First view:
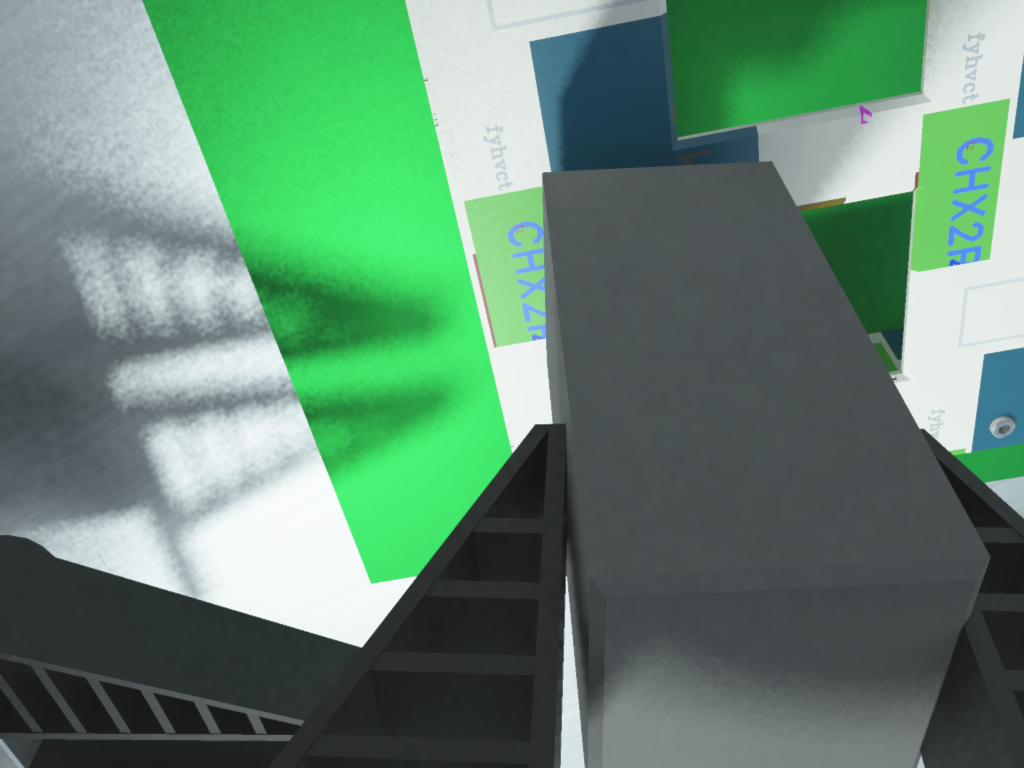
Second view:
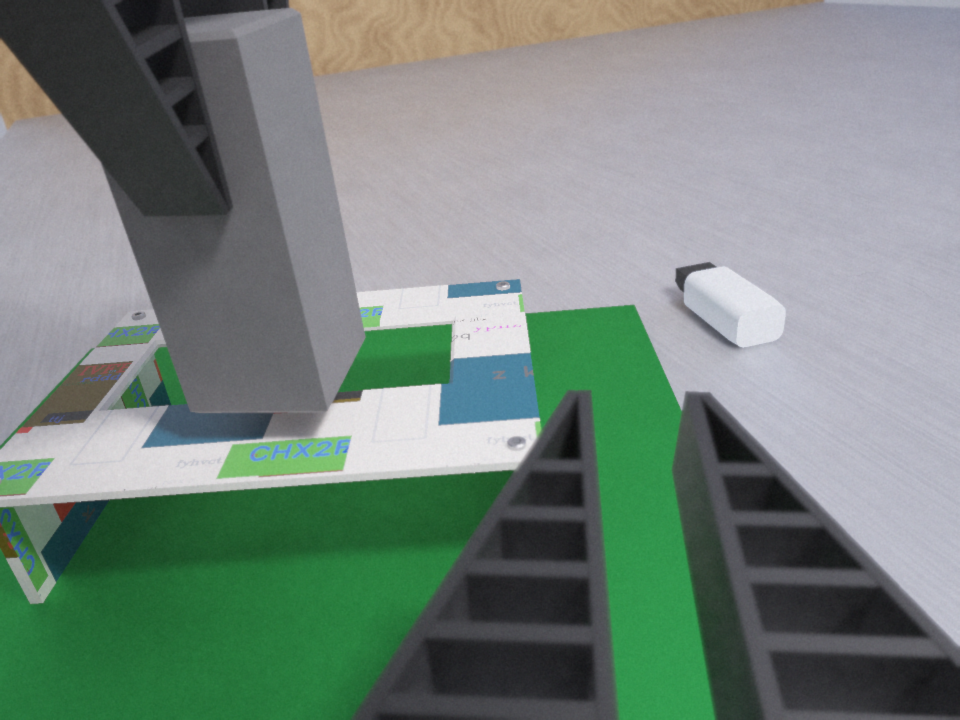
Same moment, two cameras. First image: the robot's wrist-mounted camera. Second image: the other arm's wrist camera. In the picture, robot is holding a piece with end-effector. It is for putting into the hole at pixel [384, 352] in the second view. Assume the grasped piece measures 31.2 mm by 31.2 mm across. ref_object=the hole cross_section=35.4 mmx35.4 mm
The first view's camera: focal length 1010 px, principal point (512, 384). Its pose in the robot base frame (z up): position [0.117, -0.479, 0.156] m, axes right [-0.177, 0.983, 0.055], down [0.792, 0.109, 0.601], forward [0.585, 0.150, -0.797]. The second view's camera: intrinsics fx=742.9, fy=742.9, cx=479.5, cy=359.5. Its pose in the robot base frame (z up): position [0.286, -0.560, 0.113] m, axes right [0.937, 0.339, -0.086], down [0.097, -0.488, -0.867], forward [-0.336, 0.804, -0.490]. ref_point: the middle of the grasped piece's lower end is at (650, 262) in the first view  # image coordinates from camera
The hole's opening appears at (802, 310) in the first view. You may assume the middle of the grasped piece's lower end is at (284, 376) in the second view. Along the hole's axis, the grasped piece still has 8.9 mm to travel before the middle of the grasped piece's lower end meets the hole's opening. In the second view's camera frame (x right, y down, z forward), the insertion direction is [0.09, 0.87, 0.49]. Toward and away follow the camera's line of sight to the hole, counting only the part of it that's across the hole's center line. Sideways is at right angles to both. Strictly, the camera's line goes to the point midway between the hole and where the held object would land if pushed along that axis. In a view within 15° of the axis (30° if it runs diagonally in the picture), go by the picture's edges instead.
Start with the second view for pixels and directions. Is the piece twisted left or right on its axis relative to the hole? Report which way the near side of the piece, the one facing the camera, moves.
left
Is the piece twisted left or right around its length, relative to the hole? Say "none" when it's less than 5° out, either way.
left
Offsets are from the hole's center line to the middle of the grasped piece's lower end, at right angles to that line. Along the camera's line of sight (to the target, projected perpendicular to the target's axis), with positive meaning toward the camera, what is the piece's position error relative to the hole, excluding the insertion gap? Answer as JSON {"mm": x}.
{"mm": 18.8}
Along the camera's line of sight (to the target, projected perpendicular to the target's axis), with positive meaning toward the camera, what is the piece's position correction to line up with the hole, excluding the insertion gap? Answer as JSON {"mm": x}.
{"mm": -18.8}
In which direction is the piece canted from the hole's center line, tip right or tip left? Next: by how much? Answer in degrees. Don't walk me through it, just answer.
1° right
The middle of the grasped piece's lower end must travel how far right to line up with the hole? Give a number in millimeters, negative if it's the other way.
25.1
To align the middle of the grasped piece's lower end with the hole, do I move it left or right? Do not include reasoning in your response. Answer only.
right
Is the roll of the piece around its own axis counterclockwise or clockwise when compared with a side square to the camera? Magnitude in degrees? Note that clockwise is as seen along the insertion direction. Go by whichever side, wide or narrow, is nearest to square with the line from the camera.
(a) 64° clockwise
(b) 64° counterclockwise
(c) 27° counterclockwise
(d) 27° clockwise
d
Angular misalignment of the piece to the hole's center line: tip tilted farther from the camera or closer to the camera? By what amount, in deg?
1° farther
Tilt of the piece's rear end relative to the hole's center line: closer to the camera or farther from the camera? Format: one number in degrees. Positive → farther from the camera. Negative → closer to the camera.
-1
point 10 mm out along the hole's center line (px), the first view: (820, 345)
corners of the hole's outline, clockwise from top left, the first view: (686, 235), (918, 193), (905, 376), (700, 411)
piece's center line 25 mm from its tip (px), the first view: (678, 362)
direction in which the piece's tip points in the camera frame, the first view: [-0.03, -0.60, 0.80]
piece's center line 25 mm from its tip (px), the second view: (257, 278)
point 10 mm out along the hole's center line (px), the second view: (378, 318)
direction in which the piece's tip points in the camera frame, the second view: [0.09, 0.85, 0.51]
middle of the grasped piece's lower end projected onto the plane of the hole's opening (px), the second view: (292, 408)
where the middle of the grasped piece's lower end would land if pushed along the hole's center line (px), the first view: (641, 233)
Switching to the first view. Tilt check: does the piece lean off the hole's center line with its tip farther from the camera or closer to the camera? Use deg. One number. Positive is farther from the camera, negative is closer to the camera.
1
